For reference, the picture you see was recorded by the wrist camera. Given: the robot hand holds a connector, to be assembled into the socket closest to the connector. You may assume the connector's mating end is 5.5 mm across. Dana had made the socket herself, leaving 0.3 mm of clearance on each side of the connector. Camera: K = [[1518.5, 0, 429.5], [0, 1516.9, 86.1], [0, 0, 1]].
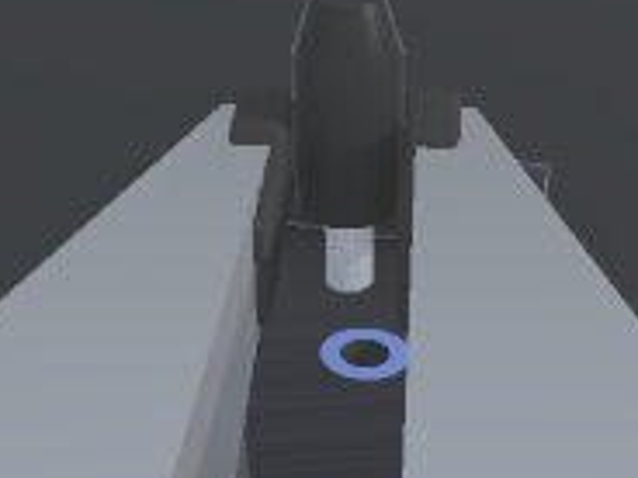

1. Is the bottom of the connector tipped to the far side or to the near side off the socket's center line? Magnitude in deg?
0 deg

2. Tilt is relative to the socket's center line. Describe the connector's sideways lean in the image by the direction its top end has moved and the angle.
Left, 2°

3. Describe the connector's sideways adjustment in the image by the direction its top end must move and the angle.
Right, 2°

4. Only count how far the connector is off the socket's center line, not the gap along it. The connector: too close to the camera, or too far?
Too close
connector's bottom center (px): (349, 284)
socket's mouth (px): (365, 353)
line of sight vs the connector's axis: 58 deg
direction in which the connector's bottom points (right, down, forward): [-0.02, 0.91, 0.42]
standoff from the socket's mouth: 1.08 cm
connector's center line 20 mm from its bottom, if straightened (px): (356, 130)
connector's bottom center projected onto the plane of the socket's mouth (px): (346, 361)
